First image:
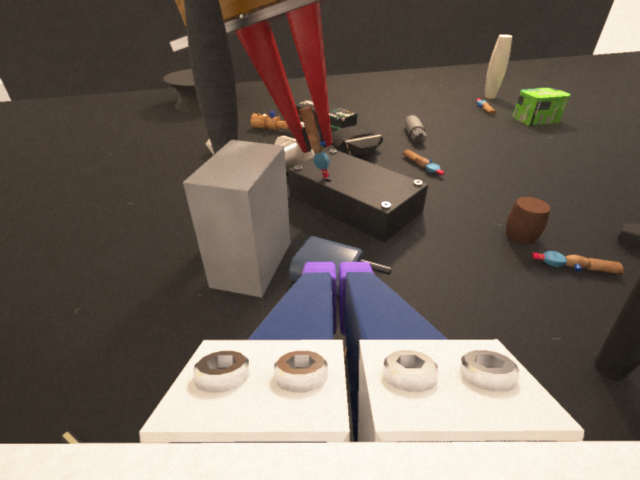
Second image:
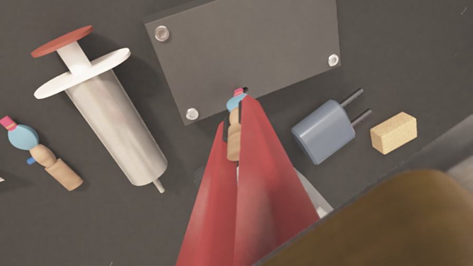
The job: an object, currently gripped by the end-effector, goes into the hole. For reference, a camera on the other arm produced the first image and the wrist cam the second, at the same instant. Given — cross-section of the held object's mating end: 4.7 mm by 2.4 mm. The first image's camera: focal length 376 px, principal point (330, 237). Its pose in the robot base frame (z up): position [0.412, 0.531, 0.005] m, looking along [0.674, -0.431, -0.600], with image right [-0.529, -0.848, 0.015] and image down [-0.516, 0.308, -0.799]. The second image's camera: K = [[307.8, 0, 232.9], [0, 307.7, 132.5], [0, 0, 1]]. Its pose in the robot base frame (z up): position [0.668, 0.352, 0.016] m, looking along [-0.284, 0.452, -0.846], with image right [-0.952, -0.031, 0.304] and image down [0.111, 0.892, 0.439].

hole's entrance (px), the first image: (327, 180)
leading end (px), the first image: (326, 177)
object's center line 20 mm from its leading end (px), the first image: (318, 150)
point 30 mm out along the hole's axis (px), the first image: (328, 140)
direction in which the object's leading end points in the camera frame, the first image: [0.28, 0.86, 0.42]
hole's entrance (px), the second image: (243, 90)
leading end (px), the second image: (238, 91)
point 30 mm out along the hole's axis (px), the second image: (266, 113)
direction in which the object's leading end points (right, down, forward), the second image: [0.01, -0.59, 0.81]
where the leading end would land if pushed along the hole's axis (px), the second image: (238, 90)
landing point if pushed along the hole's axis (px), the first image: (326, 178)
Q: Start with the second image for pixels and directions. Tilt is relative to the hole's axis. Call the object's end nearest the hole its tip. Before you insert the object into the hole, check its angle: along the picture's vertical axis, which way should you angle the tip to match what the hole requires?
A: Down
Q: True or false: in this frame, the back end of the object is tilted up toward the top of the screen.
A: False
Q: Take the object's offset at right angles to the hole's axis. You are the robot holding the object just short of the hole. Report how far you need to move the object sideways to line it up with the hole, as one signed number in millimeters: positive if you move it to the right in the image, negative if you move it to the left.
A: +2.9 mm
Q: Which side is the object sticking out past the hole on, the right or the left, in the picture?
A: left
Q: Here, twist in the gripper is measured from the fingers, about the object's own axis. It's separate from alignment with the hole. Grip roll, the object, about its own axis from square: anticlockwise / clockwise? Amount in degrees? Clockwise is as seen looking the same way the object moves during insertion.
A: 27° clockwise
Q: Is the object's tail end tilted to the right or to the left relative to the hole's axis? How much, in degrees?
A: 18° left
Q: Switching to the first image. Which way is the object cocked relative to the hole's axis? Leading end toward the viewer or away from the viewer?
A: toward
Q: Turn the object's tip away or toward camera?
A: away
